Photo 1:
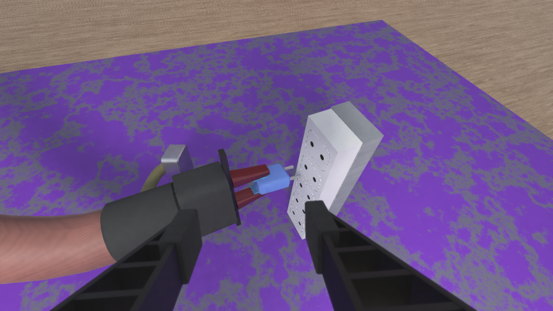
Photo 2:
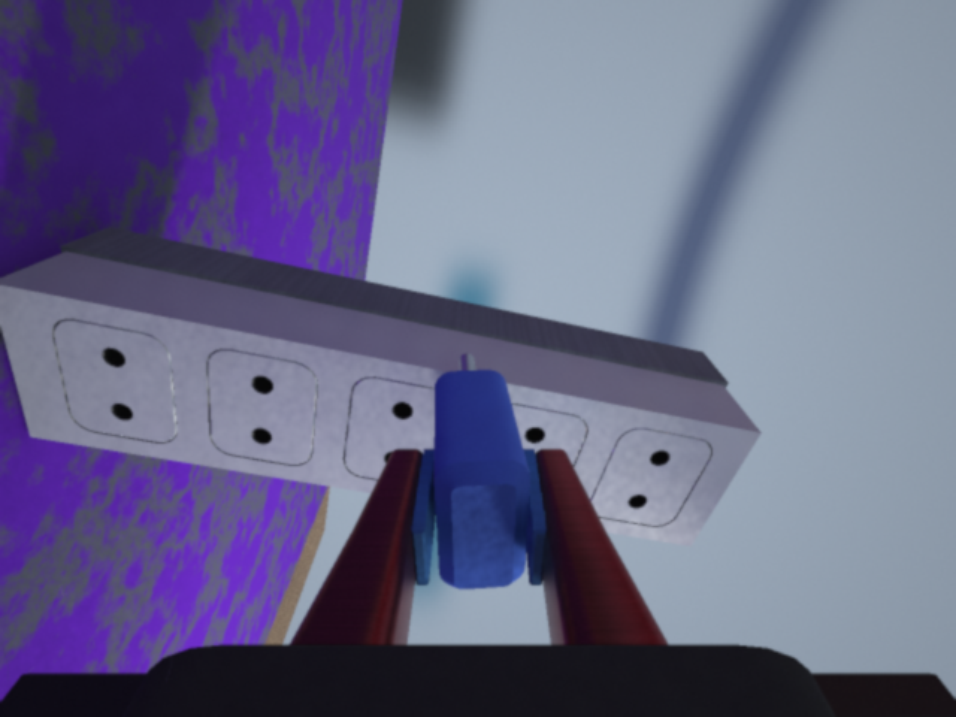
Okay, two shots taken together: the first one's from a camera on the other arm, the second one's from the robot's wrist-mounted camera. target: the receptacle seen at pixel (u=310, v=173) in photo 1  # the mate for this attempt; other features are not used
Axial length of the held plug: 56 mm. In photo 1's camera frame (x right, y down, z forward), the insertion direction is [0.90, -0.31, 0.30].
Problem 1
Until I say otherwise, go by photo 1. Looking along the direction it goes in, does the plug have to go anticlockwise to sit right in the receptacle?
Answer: No
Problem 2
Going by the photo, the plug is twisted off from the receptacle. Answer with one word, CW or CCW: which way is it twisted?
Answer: CCW
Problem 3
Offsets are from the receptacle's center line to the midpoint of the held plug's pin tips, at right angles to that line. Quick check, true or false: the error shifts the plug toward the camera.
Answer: False
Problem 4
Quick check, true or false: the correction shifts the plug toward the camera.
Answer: True
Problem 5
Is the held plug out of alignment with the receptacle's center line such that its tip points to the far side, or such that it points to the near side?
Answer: Far side
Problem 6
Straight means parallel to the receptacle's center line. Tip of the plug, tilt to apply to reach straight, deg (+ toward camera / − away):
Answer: 2°
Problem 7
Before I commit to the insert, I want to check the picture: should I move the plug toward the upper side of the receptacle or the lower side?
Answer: Move it toward the lower side in the picture.
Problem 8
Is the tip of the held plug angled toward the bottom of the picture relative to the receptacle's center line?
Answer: Yes
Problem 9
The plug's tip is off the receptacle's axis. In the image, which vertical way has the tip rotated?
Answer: Down
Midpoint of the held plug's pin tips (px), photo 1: (296, 171)
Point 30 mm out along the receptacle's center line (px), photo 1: (287, 182)
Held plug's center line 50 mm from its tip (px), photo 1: (260, 181)
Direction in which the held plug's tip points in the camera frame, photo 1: [0.92, -0.23, 0.32]
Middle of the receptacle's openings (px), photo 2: (526, 458)
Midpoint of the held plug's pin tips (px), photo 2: (466, 389)
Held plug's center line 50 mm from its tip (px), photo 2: (481, 515)
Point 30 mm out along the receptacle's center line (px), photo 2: (535, 533)
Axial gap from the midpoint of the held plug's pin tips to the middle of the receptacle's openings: 2 mm
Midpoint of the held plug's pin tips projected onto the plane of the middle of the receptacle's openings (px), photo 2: (467, 386)
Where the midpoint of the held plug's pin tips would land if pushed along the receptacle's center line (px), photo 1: (297, 170)
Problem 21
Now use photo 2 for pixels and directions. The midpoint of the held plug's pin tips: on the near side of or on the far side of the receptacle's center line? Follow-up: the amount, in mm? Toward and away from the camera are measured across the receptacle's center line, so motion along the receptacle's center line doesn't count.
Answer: Near side, 28 mm
